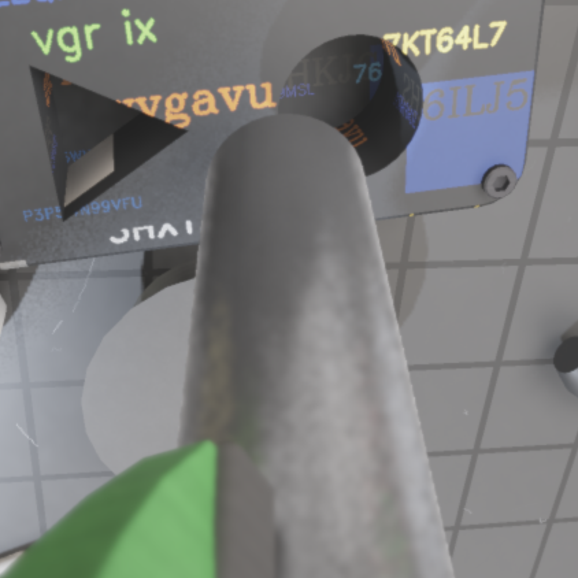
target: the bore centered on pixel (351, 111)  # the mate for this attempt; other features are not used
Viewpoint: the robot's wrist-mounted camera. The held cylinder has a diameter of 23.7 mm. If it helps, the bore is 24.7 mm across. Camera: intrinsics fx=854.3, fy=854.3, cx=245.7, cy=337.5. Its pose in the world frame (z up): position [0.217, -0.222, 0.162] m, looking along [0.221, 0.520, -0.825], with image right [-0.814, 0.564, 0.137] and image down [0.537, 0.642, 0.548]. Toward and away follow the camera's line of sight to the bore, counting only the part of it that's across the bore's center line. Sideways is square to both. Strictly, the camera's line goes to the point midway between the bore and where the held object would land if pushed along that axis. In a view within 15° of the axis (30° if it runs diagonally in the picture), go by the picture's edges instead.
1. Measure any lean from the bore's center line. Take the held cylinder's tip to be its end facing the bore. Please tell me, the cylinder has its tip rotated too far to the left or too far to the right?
Too far to the right.
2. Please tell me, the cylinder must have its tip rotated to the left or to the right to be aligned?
To the left.
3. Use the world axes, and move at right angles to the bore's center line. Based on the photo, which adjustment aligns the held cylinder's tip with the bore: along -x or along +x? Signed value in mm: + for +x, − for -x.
-14.6
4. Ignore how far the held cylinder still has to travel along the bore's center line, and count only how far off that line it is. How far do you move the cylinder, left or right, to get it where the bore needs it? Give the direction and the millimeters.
14.8 mm right
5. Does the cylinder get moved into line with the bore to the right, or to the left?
right
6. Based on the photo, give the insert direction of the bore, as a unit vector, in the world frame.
[0.00, 0.00, -1.00]
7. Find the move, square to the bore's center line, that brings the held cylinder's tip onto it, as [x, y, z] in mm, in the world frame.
[-14.6, 3.8, 0.0]
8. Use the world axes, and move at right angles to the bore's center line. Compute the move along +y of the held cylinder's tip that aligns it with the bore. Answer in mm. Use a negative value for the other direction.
3.8
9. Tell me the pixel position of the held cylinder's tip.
(285, 189)
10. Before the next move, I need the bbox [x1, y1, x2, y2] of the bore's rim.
[277, 34, 423, 180]
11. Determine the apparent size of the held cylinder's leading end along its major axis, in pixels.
159 px
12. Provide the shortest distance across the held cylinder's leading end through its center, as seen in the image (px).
143 px
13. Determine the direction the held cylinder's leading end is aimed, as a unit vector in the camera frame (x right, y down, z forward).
[0.01, -0.60, 0.80]
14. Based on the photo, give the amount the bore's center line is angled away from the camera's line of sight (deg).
24°
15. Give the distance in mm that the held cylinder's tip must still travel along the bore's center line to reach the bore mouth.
18.2 mm
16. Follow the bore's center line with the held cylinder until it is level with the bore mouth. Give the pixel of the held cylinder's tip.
(265, 145)
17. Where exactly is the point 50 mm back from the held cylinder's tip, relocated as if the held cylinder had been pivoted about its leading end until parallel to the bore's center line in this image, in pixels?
(371, 390)
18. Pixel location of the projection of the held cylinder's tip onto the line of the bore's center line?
(380, 151)
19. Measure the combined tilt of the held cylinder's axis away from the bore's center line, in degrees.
9°
